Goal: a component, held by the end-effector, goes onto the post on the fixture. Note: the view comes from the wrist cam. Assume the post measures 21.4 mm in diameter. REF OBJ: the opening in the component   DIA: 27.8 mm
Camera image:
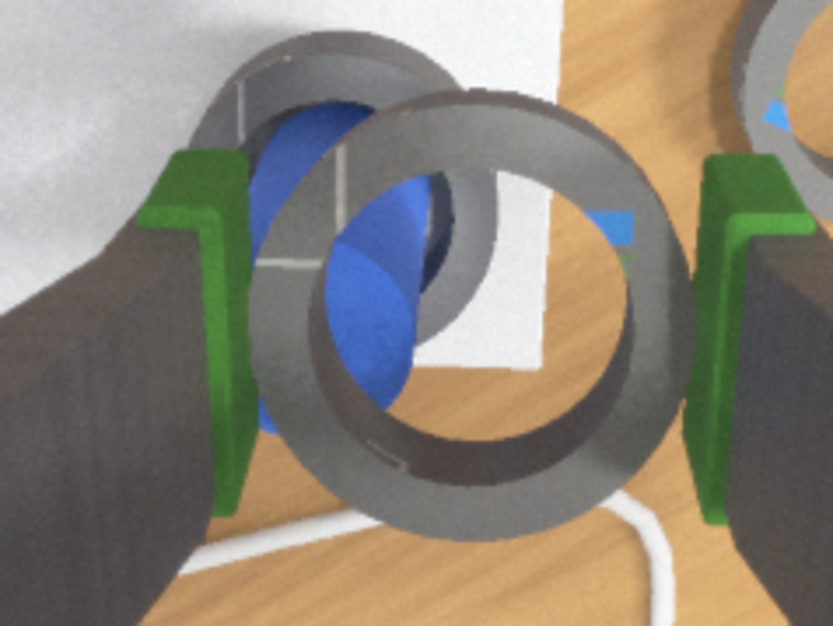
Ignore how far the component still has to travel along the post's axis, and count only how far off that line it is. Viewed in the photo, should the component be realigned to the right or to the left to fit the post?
Left

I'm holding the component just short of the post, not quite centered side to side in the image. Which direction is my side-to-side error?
Rightward.

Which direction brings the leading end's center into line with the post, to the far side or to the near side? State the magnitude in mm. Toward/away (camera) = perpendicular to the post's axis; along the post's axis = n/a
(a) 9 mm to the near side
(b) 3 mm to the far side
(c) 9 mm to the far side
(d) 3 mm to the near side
c

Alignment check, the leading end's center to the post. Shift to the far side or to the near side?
Far side

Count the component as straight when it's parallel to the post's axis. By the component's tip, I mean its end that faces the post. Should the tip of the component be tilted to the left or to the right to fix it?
The tip should be tilted to the left.

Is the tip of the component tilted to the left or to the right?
The tip is tilted to the right.

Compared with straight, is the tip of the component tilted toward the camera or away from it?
The tip is tilted 8° away from the camera.

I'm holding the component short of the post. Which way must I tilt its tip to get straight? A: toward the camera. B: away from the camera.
A

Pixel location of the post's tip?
[303, 349]

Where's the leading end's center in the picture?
[475, 297]

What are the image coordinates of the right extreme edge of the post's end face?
[392, 361]

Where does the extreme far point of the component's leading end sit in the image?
[444, 489]

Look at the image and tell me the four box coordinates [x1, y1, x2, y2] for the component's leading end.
[271, 89, 682, 491]

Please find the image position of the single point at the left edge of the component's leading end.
[271, 267]

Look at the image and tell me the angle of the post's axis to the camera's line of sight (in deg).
23°

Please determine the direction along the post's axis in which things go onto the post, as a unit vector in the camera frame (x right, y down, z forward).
[0.04, -0.44, 0.90]

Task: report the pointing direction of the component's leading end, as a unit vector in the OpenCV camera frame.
[0.07, -0.31, 0.95]

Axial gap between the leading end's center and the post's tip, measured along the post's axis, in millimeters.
3 mm

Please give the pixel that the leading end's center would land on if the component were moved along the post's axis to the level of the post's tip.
[475, 286]

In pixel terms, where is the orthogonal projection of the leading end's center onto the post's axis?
[300, 361]
